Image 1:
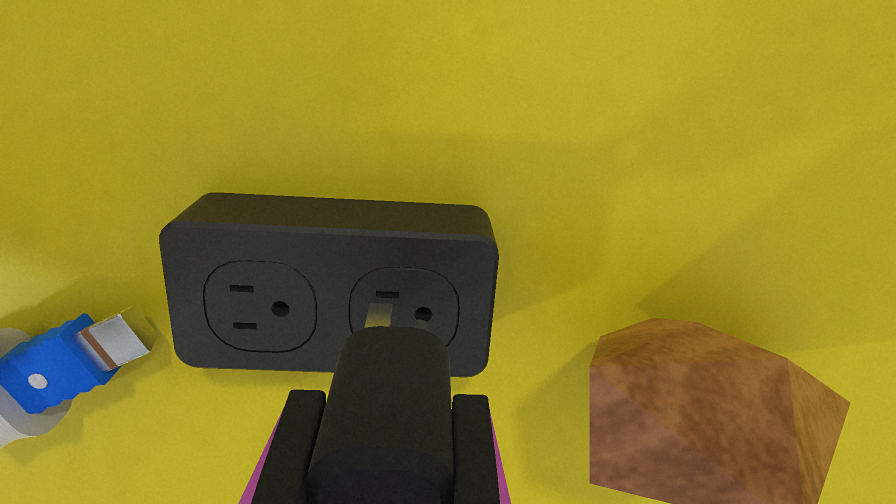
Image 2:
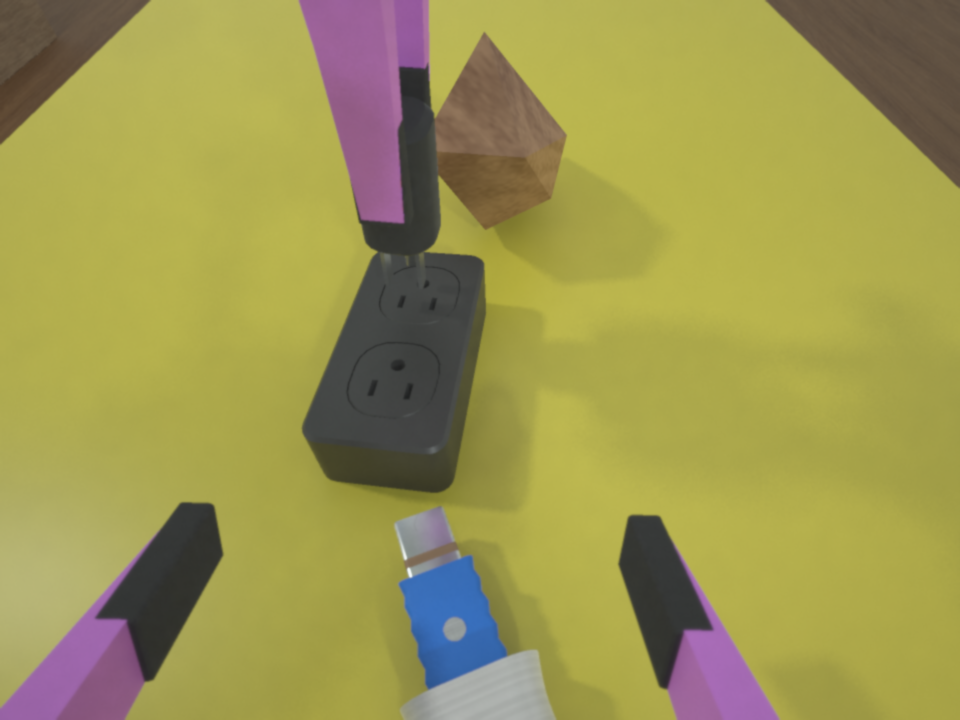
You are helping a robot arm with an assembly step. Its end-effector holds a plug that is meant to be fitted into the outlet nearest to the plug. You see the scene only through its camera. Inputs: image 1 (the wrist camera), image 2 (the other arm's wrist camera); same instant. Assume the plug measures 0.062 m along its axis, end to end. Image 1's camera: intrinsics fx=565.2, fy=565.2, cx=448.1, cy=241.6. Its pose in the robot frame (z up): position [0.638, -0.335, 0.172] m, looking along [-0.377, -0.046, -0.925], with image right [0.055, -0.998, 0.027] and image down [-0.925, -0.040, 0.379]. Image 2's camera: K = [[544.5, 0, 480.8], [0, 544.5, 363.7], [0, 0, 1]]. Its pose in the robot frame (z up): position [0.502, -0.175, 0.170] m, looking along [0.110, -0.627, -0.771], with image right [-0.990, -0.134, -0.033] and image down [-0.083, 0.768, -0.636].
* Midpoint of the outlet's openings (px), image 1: (404, 314)
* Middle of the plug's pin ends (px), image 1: (399, 325)
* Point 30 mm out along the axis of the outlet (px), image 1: (398, 372)
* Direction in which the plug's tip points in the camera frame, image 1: [-0.02, -0.41, 0.91]
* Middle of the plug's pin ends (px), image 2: (408, 273)
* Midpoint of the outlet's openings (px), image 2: (420, 293)
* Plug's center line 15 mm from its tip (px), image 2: (404, 242)
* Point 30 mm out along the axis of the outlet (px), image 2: (410, 232)
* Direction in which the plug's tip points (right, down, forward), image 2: [0.00, 0.63, 0.78]
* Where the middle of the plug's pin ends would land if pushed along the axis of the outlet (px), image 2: (412, 294)
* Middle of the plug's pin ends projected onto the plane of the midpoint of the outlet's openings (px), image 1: (401, 305)
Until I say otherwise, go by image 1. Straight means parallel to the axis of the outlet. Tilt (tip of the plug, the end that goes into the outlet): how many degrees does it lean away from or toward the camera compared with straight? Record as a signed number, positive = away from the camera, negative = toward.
-2°
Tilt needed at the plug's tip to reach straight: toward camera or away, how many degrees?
Away, 2°
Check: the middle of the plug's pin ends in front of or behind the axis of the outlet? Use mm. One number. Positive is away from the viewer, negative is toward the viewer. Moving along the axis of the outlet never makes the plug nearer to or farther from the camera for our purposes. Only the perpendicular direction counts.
-2.7
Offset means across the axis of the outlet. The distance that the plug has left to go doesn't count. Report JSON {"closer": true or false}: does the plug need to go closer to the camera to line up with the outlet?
{"closer": false}
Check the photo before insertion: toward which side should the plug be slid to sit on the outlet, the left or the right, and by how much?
The right, 1.2 mm
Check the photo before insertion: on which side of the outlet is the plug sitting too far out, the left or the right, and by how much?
The left, 1.2 mm
